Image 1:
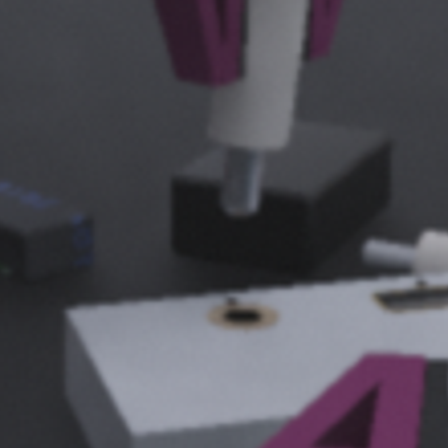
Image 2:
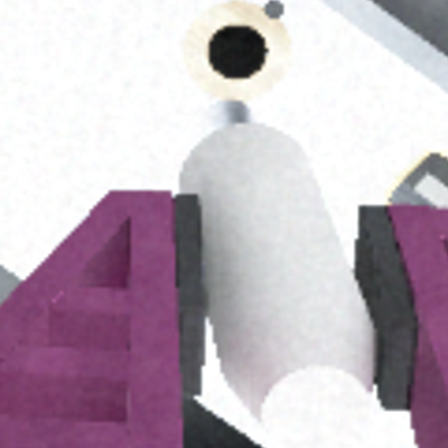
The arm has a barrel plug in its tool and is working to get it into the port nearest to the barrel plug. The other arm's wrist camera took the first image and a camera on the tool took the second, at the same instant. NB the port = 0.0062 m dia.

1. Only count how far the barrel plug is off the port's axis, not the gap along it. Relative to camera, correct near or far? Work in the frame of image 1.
Far
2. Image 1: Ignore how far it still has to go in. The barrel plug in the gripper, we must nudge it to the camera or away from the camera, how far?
Away from the camera, 1.3 mm.
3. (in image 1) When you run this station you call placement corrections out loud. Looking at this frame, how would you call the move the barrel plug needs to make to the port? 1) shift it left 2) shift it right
2
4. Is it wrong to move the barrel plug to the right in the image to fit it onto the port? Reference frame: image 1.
No
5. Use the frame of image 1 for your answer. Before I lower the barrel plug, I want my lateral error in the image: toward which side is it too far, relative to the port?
The left.
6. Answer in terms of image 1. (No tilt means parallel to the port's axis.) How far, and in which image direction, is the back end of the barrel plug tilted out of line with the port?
6.4° to the right
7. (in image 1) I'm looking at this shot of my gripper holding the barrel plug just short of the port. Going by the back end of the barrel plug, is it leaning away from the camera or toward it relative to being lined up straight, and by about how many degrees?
Away from the camera, 2.8°
